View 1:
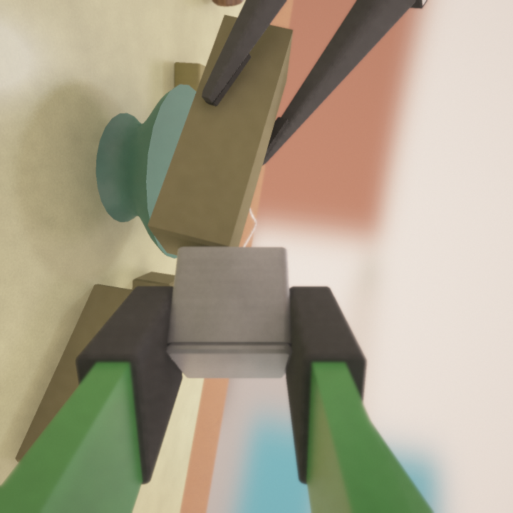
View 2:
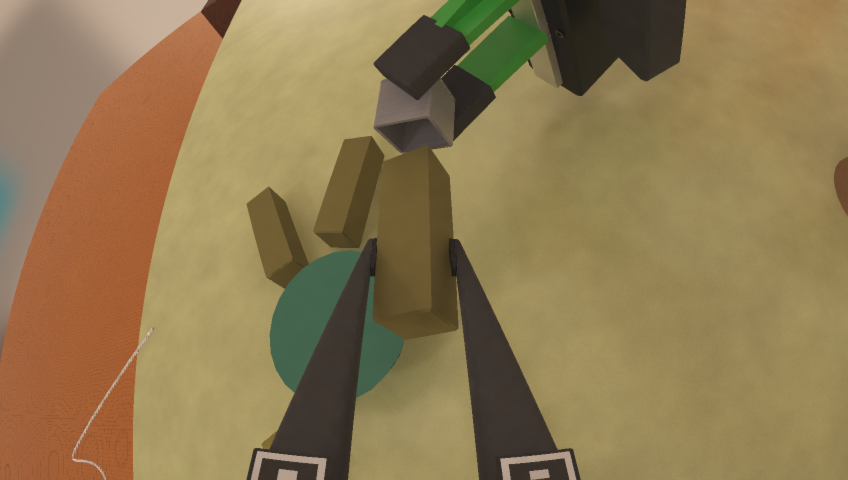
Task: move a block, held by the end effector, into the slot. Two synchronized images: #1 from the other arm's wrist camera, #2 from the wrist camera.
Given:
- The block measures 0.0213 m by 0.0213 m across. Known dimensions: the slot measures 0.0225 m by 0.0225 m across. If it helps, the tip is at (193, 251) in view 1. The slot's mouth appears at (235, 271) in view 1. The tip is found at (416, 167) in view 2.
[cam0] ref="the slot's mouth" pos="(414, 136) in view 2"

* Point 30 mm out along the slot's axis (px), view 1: (237, 181)
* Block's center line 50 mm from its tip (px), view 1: (240, 103)
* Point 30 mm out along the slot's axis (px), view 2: (407, 204)
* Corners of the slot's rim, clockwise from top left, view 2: (376, 127), (427, 117), (449, 145), (402, 152)
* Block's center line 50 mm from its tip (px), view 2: (416, 269)
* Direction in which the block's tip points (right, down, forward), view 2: [-0.01, -0.84, 0.55]
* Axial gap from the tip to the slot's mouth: 8.2 mm
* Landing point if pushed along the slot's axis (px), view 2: (418, 150)
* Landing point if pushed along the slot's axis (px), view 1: (190, 278)
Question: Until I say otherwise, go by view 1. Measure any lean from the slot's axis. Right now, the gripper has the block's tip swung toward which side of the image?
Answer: Left
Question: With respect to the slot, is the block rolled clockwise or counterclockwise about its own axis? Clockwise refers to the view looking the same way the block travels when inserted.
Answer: Counterclockwise
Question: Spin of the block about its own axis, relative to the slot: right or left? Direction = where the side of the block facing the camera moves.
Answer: Right
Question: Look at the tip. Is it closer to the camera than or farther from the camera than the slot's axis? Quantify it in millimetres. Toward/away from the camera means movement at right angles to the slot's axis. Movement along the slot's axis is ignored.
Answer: Farther, 5.3 mm
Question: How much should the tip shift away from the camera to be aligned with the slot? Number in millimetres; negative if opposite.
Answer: -5.3
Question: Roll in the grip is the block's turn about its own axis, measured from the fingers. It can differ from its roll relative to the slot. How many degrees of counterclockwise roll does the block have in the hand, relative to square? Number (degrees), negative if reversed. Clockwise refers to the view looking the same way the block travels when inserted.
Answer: 28.5
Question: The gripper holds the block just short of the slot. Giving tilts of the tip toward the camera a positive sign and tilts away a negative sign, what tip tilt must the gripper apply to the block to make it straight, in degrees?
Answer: +14.4°
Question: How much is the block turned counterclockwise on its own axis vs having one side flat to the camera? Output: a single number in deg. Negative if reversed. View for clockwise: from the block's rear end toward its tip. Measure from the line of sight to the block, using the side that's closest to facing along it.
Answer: -12.8
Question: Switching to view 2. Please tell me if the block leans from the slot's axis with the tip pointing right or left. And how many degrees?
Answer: Left, 3.7°
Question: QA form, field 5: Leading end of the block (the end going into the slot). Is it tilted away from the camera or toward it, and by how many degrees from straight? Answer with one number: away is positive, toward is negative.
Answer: 18.9°
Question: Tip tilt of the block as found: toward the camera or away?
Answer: As found, the tip is tilted 18.9° away from the camera.
